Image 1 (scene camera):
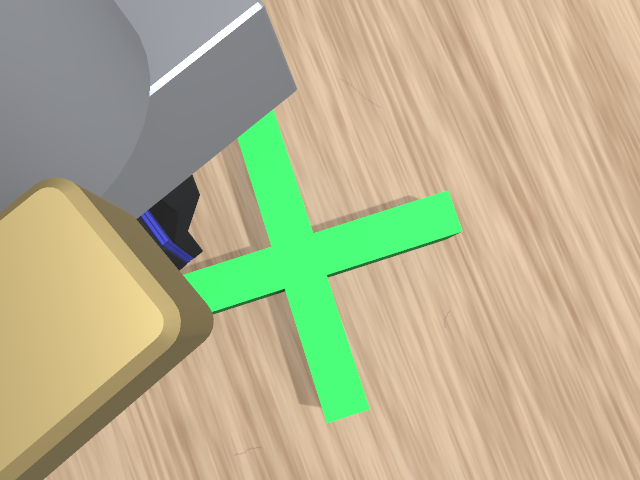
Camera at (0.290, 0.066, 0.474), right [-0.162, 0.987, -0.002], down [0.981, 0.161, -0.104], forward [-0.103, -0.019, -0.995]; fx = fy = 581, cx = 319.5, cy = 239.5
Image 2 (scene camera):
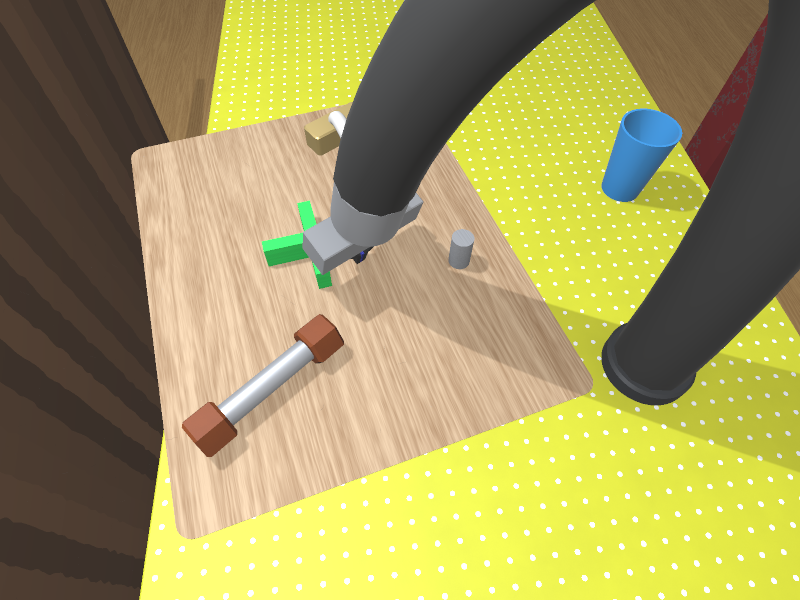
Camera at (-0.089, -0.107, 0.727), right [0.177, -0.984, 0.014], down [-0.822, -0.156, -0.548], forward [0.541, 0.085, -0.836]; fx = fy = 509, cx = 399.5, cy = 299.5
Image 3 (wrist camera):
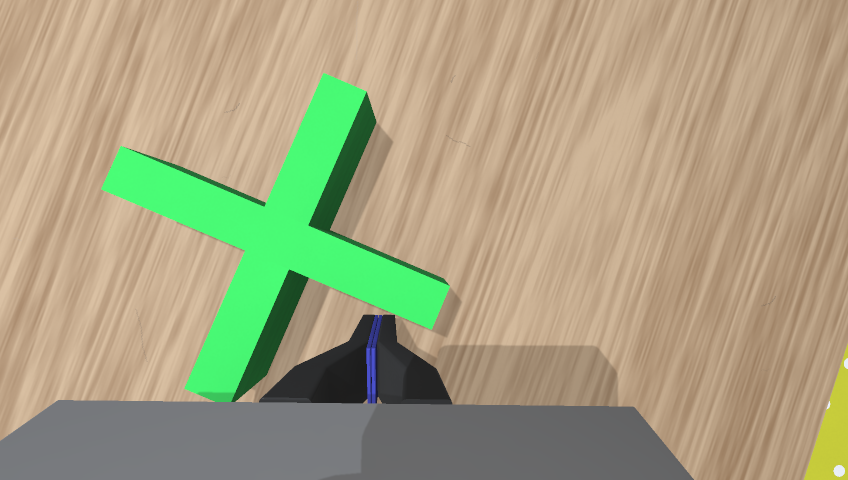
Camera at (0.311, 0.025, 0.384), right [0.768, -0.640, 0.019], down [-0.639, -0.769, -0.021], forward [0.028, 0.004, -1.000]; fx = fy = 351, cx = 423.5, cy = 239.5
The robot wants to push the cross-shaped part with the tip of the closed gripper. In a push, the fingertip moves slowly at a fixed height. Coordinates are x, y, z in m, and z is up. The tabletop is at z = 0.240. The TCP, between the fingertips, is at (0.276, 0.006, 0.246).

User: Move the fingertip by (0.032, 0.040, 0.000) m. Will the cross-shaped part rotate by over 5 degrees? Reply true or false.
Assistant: true

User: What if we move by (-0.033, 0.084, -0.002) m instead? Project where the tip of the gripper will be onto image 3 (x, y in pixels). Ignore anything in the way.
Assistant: (180, 230)
